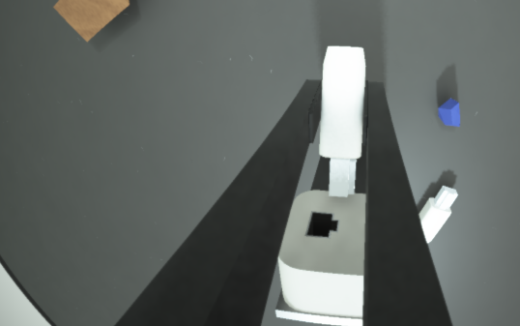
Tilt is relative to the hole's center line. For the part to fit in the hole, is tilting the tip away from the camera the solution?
Yes

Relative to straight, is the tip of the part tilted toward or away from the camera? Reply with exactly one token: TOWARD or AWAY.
TOWARD

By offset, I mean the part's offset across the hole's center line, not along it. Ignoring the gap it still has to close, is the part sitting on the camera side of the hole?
No

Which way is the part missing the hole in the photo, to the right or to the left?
It's missing it to the right.

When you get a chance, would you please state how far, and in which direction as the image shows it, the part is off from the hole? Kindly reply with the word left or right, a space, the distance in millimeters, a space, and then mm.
right 6 mm

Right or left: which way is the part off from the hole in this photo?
It's off to the right.
